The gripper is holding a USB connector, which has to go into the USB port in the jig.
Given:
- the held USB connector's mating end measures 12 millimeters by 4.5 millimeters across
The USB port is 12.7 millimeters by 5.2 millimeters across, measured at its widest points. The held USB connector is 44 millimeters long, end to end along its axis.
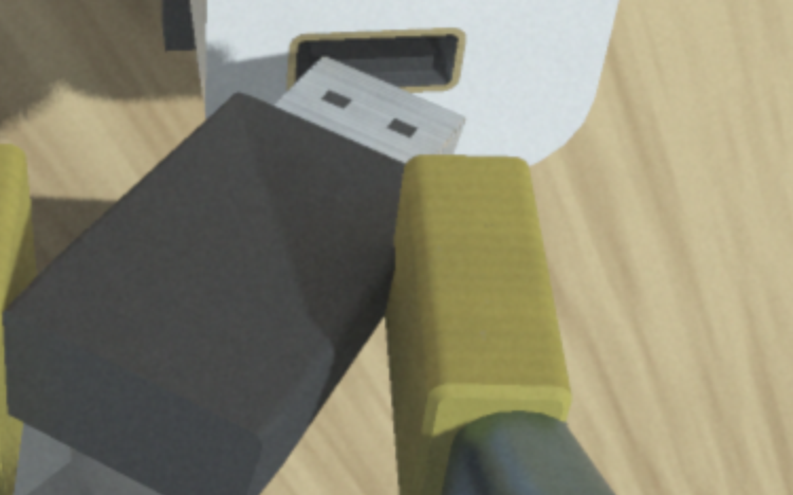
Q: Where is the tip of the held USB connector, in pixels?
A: [386, 109]
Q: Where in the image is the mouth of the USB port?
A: [375, 62]
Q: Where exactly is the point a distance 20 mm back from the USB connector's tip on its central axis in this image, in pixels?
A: [285, 225]
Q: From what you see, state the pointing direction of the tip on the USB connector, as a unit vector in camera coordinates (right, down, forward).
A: [0.43, -0.44, 0.79]
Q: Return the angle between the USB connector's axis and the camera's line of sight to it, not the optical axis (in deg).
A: 30°
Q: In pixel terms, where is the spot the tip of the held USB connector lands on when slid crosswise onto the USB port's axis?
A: [386, 106]
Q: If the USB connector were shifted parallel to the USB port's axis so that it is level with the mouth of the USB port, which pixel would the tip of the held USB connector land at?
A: [375, 65]
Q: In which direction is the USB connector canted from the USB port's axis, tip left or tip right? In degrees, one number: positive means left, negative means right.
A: -24
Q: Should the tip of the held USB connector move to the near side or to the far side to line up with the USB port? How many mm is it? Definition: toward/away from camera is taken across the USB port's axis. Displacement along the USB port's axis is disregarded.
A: 0 mm
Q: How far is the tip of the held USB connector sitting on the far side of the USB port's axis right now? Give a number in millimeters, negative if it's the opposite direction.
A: 0
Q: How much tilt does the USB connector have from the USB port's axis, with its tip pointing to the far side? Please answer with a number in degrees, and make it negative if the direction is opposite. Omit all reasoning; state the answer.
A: 24
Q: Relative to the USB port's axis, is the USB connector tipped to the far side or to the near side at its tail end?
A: Near side
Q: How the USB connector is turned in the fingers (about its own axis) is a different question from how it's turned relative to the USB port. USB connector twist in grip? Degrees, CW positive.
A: +13°
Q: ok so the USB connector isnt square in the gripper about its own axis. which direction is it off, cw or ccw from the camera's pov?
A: cw
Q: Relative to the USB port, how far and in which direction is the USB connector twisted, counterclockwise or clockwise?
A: It's twisted 10° clockwise.
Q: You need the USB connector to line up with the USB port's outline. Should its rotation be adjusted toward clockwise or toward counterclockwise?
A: It should be adjusted toward counterclockwise.
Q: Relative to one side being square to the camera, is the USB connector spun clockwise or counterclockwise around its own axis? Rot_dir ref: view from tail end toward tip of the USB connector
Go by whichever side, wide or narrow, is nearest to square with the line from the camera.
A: Counterclockwise
